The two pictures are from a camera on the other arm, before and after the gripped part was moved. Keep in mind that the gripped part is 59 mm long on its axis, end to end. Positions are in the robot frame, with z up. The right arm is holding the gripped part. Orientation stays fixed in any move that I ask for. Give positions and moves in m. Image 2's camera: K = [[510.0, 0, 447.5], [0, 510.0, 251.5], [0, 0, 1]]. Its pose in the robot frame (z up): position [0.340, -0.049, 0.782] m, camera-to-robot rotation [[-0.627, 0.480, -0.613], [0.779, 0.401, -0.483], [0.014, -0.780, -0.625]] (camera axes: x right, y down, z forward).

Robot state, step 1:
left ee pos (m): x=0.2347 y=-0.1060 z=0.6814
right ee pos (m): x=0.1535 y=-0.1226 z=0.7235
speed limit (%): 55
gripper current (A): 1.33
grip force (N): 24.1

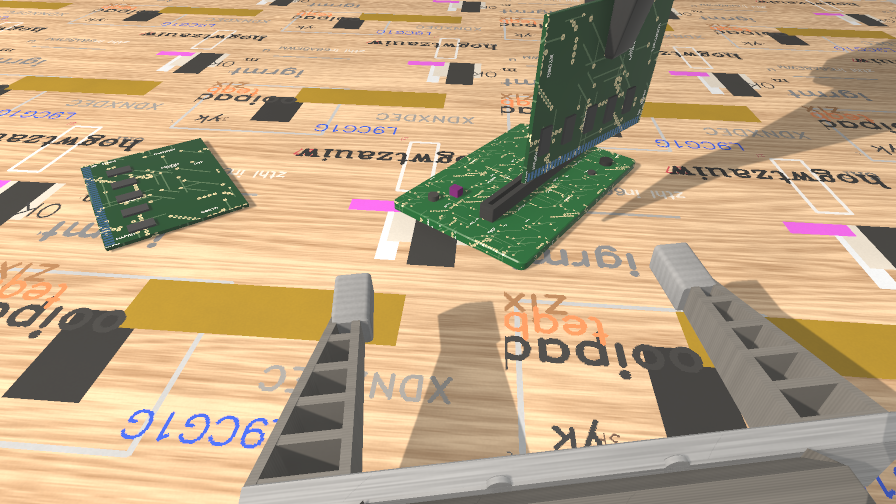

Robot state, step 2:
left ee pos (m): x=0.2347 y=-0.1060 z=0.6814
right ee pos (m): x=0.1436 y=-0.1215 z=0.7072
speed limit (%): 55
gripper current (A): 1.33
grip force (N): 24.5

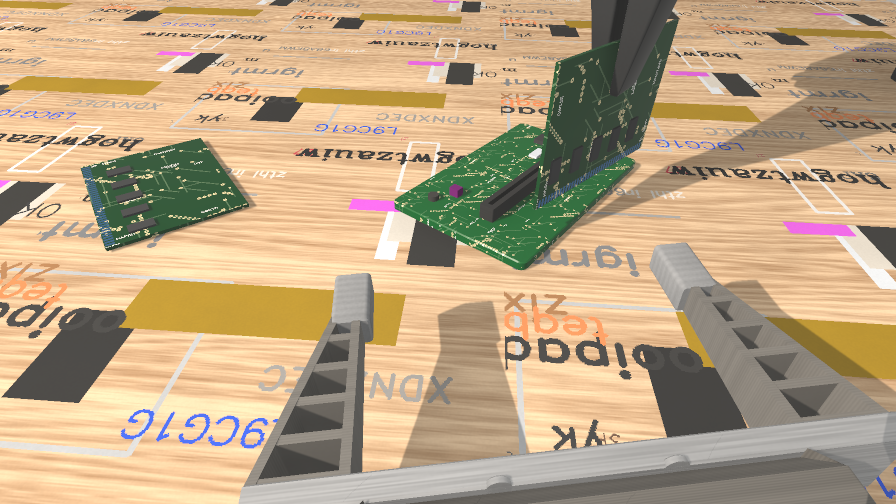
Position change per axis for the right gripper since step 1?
x=-0.0099 y=0.0011 z=-0.0163
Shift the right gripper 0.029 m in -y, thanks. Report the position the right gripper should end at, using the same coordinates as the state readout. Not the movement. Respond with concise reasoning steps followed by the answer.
Now at x=0.1436 y=-0.1215 z=0.7072
Move by x=0.0000 y=-0.0290 z=0.0000
x: 0.1436 + 0.0000 = 0.1436
y: -0.1215 - 0.0290 = -0.1505
z: 0.7072 + 0.0000 = 0.7072
Answer: x=0.1436 y=-0.1505 z=0.7072
